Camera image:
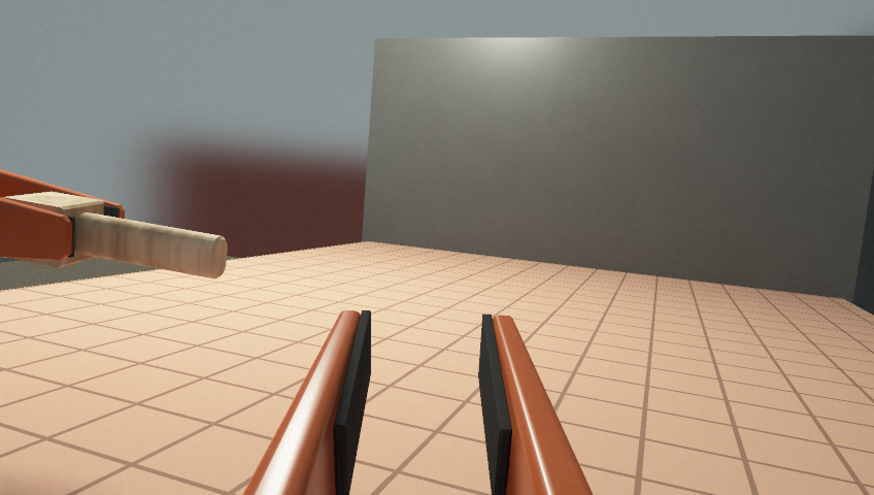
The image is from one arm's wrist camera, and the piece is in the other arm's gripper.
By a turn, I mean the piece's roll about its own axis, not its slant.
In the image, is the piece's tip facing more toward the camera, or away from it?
Toward
